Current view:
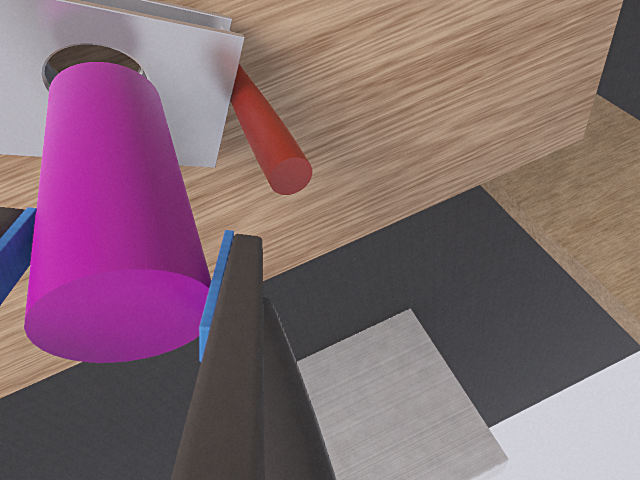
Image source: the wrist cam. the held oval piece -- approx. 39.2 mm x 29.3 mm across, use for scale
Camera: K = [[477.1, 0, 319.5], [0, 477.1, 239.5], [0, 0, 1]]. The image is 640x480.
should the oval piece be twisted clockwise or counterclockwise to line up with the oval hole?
clockwise
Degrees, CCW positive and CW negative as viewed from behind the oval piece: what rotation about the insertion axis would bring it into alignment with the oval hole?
-2.7°
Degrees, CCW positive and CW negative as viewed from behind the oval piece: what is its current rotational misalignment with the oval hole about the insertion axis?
2.7°
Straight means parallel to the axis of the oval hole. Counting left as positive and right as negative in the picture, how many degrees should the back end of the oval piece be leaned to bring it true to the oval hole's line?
-1.9°
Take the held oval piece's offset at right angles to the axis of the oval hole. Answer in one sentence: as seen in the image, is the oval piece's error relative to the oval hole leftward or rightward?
Its error is rightward.
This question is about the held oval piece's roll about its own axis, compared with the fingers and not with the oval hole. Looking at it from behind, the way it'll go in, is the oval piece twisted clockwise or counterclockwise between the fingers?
clockwise
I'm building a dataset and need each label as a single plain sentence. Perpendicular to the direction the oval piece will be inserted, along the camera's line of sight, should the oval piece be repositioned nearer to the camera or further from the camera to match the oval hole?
It should be repositioned further from the camera.
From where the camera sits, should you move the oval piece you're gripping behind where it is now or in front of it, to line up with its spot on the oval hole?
Behind
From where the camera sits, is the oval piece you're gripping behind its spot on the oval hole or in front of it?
In front
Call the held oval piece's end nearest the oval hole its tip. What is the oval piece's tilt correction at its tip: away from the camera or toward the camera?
The tip needs 3.3° toward the camera.
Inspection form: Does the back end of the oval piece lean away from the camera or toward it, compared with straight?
The back end leans 3.3° toward the camera.
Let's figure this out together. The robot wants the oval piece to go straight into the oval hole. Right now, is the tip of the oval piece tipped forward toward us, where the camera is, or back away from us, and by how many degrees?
Back away from us, 3.3 degrees.
